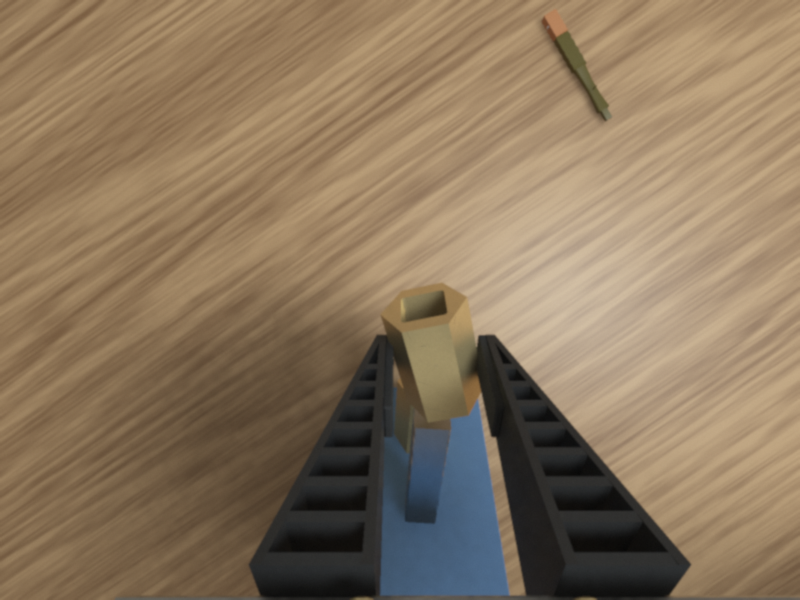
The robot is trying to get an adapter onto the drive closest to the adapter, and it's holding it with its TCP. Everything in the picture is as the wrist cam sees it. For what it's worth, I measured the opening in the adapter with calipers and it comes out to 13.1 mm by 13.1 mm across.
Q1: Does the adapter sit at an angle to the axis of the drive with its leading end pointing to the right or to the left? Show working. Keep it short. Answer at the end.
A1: Leading end at (445, 394)
30 mm back along its center line: (427, 321)
If it were straight, that would be at (456, 319)
The difference has a component of 28.8 px to the left
At about 3.44 px/mm, that's 28.8 / 3.44 = 8.4 mm
Its rear end leans asin(8.4 / 30) = 16° that way, so its leading end points to the right
Final answer: Right
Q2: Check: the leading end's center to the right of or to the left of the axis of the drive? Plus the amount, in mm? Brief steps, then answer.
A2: Leading end at (445, 394), drive at (432, 415)
Gap along the axis ≈ 13.2 mm
Pushed straight on, it lands at (441, 422)
Its miss has a component of 9.8 px to the right
Scale that way ≈ 2.89 px/mm
Offset = 9.8 / 2.89 = 3.4 mm
Final answer: Right, 3.4 mm
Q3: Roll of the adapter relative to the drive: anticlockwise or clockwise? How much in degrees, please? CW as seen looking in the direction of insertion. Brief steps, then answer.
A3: Across its leading end, its midline runs from (409, 400) to (481, 388)
Matched to the drive, that would run from (409, 399) to (481, 389)
So it's rolled about 2° anticlockwise
Final answer: Anticlockwise, 2°
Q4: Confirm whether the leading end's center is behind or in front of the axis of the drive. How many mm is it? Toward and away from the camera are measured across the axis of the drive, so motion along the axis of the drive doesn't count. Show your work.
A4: Leading end at (445, 394), drive at (432, 415)
Gap along the axis ≈ 13.2 mm
Pushed straight on, it lands at (441, 422)
Its miss has a component of 5.6 px toward the viewer
Scale that way ≈ 2.15 px/mm
Offset = 5.6 / 2.15 = 2.6 mm
Final answer: In front, 2.6 mm
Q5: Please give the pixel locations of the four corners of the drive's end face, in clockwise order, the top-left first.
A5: (414, 401), (449, 403), (451, 430), (414, 428)
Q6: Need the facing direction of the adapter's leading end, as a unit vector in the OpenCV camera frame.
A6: [0.23, 0.82, 0.53]
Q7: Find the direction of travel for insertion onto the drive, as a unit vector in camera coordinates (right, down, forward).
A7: [-0.05, 0.83, 0.55]
